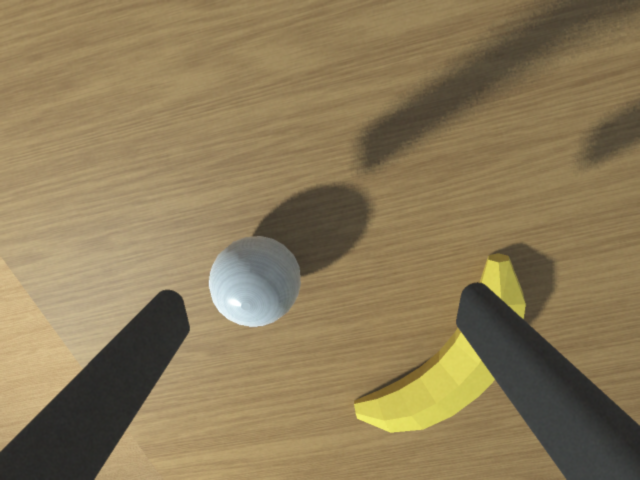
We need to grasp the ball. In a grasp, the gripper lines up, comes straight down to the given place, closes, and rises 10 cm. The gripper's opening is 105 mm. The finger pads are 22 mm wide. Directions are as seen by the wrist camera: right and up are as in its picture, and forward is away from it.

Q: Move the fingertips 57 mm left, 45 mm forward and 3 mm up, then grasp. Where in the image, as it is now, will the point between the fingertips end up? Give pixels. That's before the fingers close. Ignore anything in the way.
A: [218, 284]

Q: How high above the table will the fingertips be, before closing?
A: 28 mm

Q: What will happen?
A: It's held firmly, and lifts cleanly.

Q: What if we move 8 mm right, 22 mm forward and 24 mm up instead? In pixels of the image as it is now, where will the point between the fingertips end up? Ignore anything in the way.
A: [340, 248]

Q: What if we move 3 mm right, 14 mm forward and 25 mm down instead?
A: [329, 359]

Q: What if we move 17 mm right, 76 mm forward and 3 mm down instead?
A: [346, 285]
